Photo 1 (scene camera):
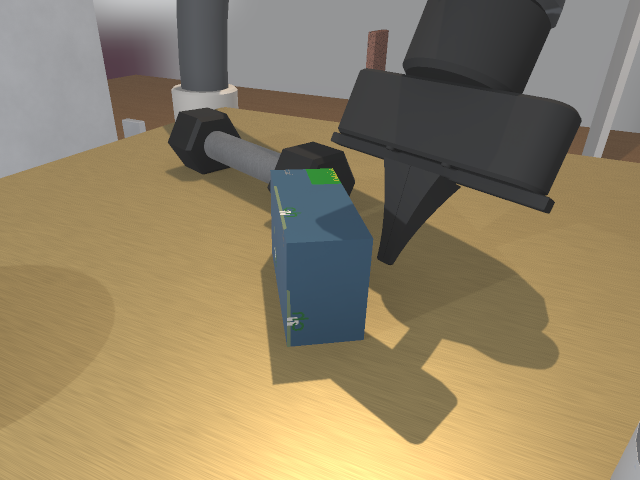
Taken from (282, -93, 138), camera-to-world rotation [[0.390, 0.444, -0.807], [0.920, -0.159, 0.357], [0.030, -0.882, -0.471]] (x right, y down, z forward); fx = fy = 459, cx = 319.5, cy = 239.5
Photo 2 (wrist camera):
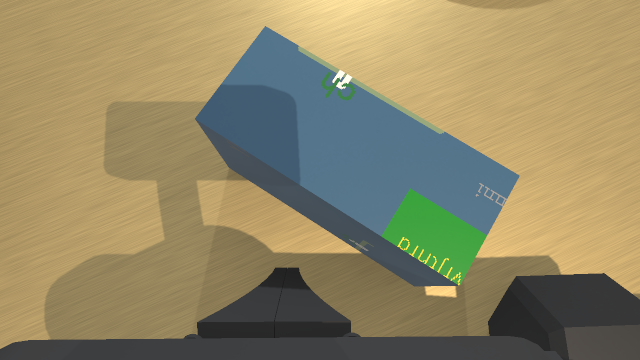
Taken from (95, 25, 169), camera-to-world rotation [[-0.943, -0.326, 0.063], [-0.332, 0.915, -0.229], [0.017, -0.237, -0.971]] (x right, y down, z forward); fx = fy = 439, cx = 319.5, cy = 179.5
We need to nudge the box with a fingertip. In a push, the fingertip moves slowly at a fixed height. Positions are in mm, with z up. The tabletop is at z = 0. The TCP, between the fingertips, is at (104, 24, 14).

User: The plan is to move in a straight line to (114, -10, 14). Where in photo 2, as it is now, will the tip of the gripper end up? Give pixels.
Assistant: (295, 174)

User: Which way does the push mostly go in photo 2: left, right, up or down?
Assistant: up

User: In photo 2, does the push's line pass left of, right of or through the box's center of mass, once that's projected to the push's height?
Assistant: Left of it

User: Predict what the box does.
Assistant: It slides, and turns clockwise by about 15° (seen from above).

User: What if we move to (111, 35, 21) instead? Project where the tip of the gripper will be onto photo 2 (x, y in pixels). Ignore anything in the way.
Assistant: (253, 297)
